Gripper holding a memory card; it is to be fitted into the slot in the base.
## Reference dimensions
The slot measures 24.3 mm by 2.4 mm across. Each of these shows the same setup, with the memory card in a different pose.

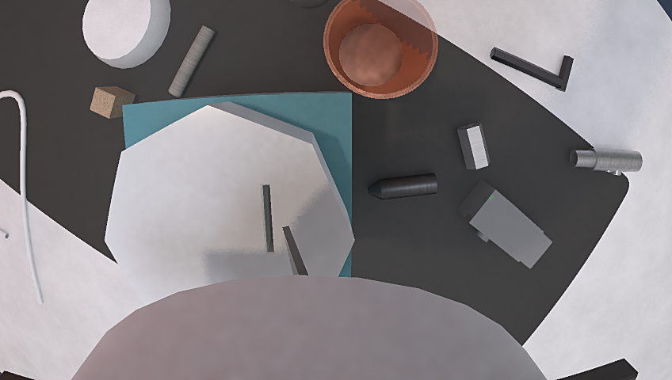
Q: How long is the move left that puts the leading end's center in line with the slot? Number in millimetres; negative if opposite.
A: 10.7
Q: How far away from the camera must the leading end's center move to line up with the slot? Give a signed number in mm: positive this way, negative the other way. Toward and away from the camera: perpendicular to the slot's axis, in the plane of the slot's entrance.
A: -7.0
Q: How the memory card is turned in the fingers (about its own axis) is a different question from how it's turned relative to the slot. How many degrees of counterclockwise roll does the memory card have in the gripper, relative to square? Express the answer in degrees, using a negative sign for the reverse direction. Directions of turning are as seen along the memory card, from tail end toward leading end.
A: 9
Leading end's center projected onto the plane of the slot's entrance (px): [294, 245]
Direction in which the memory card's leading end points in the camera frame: [-0.25, -0.26, 0.93]
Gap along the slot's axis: 11.8 mm

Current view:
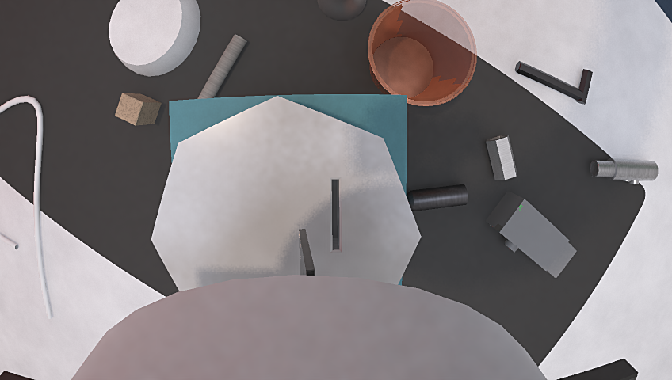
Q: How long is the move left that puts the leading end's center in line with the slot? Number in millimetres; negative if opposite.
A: -11.2
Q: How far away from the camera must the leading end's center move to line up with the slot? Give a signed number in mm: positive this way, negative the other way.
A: -13.5
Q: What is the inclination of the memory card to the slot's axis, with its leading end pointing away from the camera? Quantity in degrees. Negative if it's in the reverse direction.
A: 0
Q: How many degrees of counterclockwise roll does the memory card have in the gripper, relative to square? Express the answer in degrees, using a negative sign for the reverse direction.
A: 0
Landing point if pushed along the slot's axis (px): [303, 255]
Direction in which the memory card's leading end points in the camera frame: [-0.14, -0.19, 0.97]
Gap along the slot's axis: 7.8 mm

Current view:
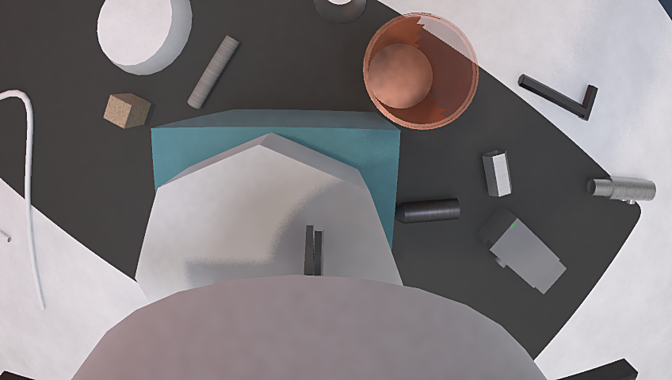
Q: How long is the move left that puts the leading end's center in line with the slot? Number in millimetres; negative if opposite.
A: -2.2
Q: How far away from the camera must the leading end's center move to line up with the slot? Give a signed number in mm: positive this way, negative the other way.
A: 3.1
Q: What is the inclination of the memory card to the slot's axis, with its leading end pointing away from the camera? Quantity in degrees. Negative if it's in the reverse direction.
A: 0
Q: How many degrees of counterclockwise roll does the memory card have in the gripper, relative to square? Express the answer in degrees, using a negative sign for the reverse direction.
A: 0
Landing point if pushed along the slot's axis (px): [311, 257]
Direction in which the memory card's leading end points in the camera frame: [-0.04, -0.26, 0.97]
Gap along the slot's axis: 1.8 mm

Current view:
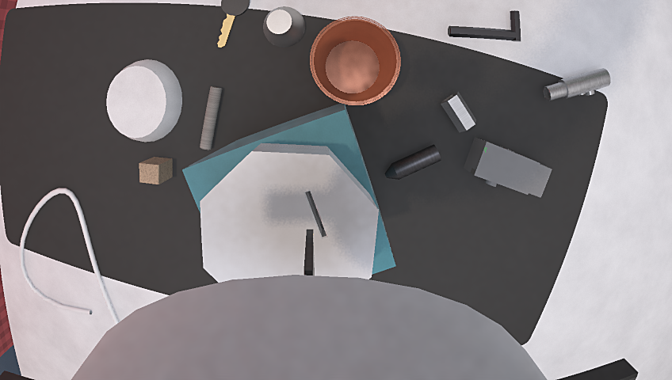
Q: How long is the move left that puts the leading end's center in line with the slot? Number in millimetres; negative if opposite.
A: -2.0
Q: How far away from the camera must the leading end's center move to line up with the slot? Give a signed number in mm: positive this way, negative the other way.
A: 3.8
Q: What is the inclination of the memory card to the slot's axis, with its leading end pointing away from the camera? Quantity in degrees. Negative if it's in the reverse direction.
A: 3
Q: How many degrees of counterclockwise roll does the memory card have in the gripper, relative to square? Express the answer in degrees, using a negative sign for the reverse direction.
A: 0
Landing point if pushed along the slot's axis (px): [312, 207]
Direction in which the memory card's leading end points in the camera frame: [-0.05, -0.19, 0.98]
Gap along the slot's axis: 64.1 mm

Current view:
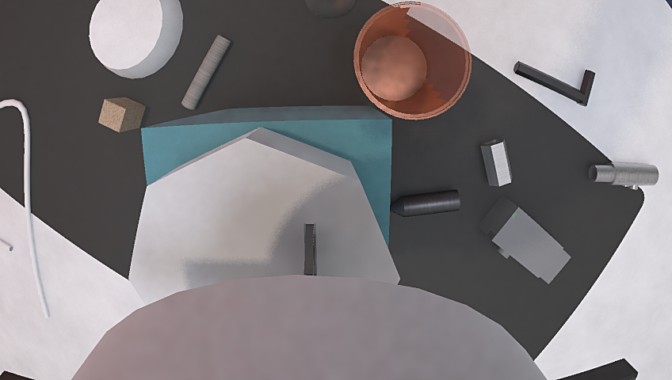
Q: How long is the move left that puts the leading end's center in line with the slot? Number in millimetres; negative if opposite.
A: 0.0
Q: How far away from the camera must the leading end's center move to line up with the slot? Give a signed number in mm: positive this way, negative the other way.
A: 0.1
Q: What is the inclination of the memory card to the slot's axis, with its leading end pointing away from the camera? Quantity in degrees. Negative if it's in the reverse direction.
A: 0
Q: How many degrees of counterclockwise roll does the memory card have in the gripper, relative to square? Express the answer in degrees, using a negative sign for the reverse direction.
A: 0
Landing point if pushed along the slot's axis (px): [310, 259]
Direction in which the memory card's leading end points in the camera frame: [-0.05, -0.26, 0.97]
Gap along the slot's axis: 0.2 mm

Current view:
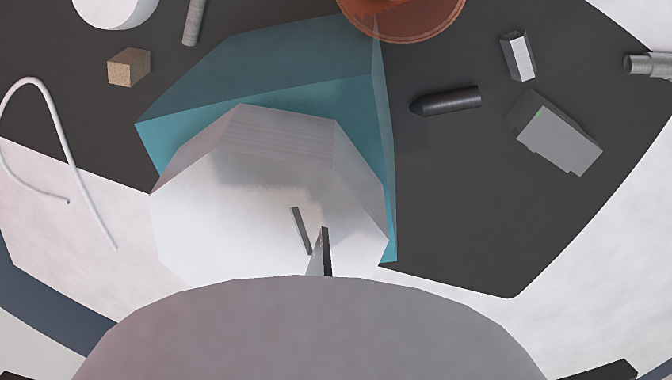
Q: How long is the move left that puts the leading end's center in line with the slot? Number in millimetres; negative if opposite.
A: 4.4
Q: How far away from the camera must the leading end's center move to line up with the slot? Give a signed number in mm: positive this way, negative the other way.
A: 3.4
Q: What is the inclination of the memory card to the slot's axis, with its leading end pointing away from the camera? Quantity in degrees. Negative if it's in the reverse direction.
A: 23
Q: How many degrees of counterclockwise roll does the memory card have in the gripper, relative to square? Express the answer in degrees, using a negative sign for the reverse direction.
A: -19
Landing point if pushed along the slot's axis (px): [316, 228]
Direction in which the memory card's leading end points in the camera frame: [-0.04, -0.26, 0.97]
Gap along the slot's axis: 14.6 mm
